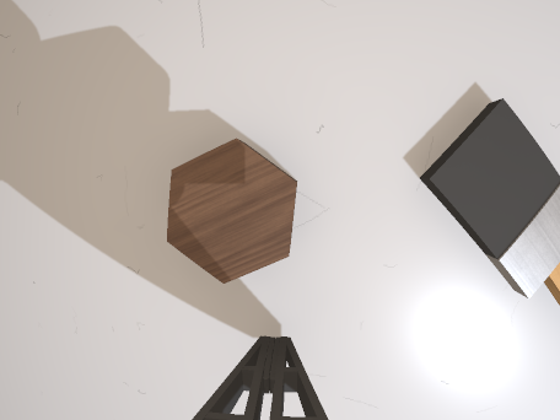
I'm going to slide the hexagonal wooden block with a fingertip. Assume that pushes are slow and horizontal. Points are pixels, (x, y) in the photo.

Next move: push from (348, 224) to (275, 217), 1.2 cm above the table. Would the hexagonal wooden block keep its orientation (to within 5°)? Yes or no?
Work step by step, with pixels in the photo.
In the photo, it goes mostly left.
The center of mass is at (233, 210).
The push's line passes through the center of mass.
Pushing left, through the center of mass, slides it with almost no turn.
Answer: Yes
